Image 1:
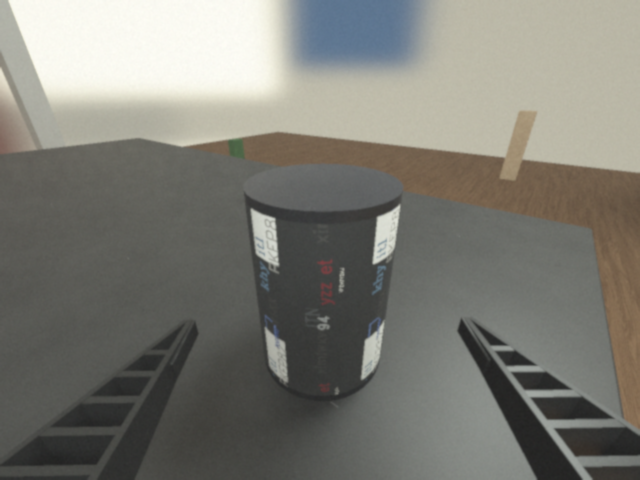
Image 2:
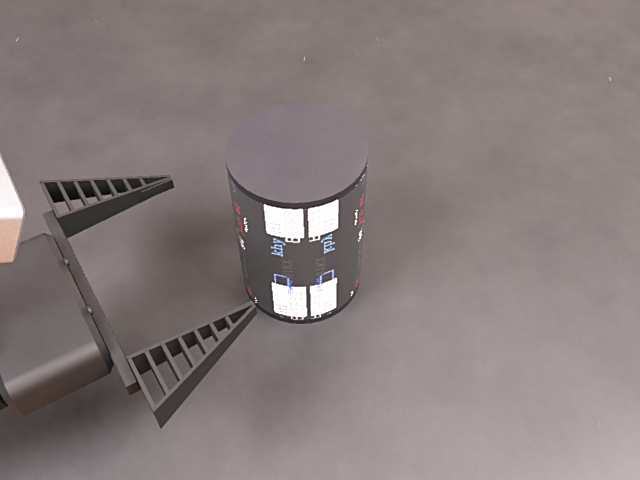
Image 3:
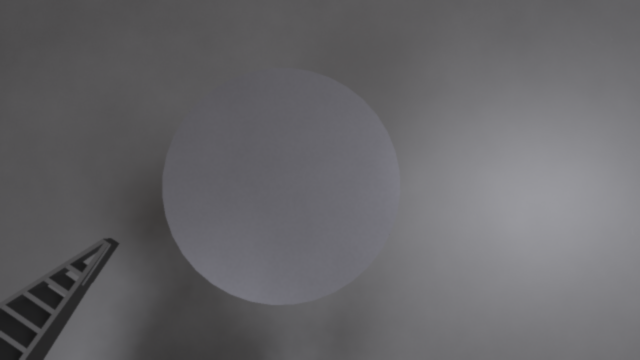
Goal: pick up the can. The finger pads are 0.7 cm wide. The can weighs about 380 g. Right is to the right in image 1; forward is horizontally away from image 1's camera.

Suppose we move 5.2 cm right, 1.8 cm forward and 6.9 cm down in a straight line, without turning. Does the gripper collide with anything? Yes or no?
Yes
